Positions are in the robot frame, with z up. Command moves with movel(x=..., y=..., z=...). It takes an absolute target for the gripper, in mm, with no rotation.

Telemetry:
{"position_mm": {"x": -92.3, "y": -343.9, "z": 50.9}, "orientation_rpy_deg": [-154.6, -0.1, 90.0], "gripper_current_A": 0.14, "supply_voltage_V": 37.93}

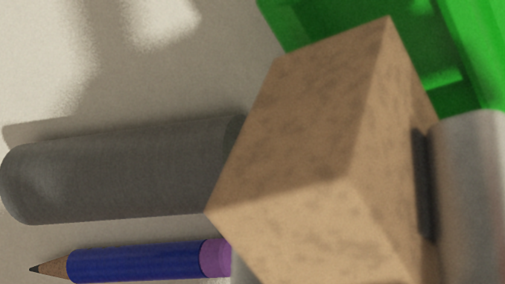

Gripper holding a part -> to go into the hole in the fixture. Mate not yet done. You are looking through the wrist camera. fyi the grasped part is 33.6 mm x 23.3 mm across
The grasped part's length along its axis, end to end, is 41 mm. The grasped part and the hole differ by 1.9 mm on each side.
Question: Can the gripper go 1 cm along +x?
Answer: movel(x=-82.3, y=-343.9, z=50.9)
